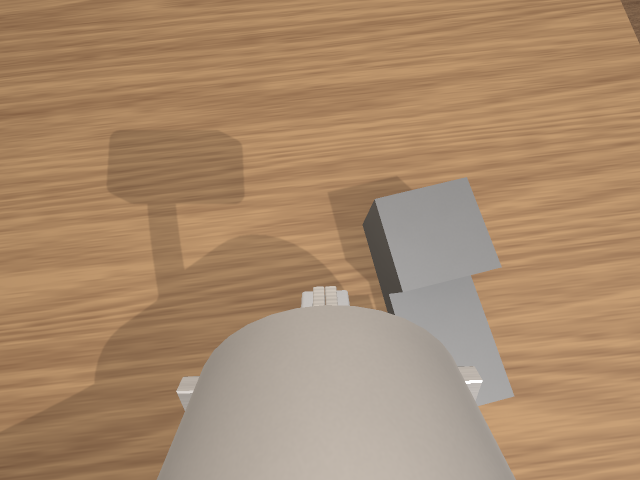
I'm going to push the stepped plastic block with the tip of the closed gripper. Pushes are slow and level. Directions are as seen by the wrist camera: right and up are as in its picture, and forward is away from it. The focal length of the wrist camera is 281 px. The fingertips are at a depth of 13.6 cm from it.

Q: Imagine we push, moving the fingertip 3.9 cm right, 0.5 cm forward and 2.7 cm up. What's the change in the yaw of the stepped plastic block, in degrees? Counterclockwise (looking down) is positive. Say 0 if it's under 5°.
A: -24

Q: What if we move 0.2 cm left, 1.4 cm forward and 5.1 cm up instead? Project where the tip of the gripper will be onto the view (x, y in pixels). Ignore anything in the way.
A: (321, 198)

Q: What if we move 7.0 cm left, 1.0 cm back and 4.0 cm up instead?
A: (169, 215)

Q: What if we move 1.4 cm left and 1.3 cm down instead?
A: (296, 326)

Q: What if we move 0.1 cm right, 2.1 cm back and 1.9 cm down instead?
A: (328, 355)
